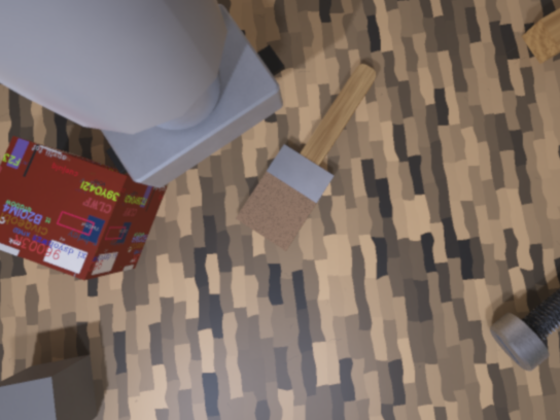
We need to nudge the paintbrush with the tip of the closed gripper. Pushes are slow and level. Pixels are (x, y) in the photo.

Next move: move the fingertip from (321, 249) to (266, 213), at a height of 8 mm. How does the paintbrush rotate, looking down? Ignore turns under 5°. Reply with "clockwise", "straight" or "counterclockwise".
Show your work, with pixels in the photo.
In the photo, it goes mostly left.
The center of mass is at (305, 166).
The push's line passes below the center of mass.
Pushing left, below the center of mass, turns it clockwise.
Answer: clockwise
